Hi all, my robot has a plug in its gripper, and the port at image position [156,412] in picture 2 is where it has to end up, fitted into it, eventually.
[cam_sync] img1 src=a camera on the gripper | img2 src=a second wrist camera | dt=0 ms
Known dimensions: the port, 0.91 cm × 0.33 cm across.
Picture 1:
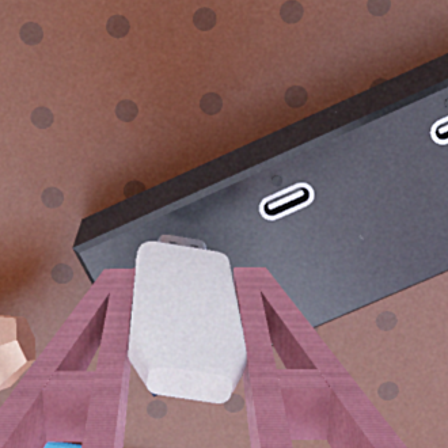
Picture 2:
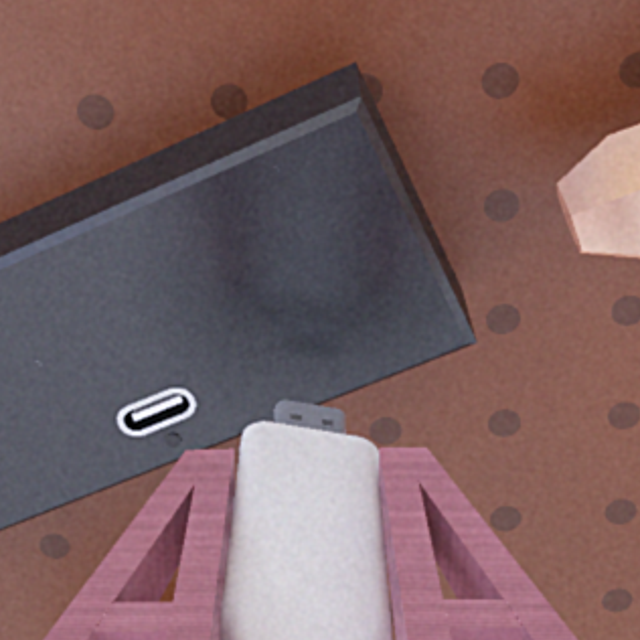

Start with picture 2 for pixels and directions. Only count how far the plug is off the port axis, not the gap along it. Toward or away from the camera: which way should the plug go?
Away from the camera

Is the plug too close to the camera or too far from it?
Too close

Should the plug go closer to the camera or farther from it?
Farther

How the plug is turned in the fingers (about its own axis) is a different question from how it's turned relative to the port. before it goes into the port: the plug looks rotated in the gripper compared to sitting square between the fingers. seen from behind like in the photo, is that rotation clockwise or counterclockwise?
clockwise

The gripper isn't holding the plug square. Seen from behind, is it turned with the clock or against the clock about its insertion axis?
It's turned with the clock.

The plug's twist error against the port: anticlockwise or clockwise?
The twist error is clockwise.

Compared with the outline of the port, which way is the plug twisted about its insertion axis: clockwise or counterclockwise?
It's twisted clockwise.

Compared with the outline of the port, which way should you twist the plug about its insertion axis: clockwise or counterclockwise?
Twist it counterclockwise.

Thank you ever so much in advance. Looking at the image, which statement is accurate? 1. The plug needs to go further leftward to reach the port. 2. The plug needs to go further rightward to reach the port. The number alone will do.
1

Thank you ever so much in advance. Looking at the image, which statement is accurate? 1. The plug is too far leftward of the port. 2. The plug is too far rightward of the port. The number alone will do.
2
